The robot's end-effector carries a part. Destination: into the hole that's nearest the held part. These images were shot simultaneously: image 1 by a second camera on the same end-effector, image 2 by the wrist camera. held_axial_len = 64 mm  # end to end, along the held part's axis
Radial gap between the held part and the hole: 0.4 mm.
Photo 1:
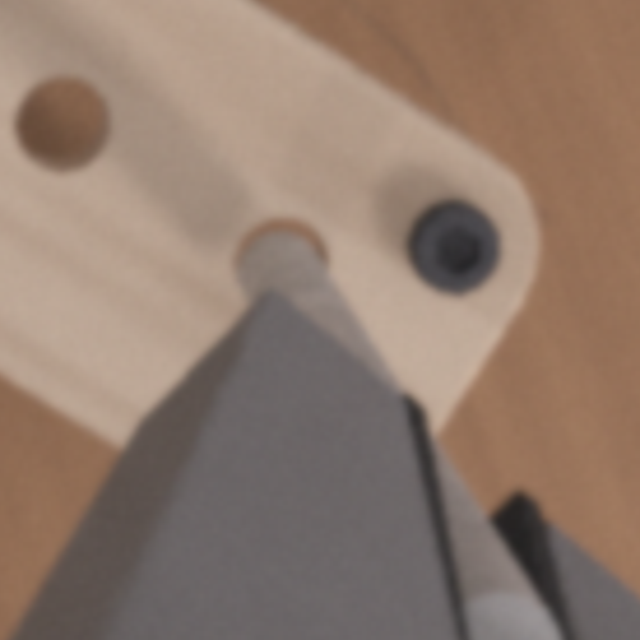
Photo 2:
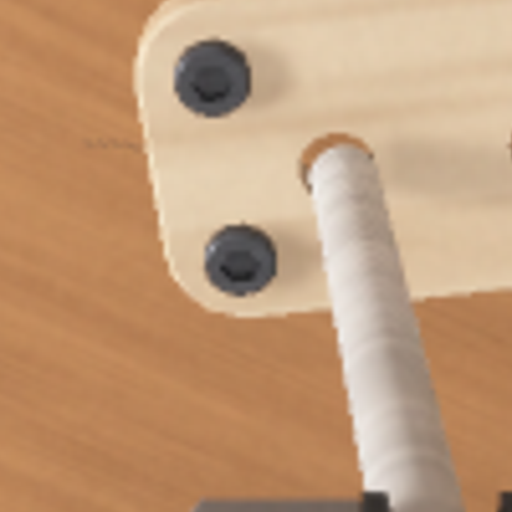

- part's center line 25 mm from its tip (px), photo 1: [343, 386]
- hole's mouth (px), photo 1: [281, 264]
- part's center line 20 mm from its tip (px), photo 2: [374, 313]
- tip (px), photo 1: [279, 273]
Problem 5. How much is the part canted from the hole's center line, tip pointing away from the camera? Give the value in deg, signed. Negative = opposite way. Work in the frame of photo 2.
1.3
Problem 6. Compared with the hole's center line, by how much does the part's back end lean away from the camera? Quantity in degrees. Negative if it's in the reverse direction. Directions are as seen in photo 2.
-1.3
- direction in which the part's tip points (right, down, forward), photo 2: [-0.05, -0.47, 0.88]
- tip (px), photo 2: [344, 176]
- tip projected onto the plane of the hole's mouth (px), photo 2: [343, 163]
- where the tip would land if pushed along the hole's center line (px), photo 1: [272, 264]
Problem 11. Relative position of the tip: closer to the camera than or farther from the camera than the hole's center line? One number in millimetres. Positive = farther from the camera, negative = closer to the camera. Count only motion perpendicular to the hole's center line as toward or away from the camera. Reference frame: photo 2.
-0.3
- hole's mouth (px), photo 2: [337, 168]
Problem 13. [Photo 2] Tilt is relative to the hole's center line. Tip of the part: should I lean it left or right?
Right.
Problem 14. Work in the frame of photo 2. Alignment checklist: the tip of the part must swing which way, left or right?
right
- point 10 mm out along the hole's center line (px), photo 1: [315, 307]
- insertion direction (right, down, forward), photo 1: [-0.14, -0.04, 0.99]
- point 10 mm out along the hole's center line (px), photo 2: [342, 233]
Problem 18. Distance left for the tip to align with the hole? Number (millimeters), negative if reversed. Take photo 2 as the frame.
0.4
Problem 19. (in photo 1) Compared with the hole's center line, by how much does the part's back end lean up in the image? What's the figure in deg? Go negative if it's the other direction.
0.7
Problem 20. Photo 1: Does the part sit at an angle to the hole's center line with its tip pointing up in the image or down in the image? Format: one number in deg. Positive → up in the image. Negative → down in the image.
-0.7
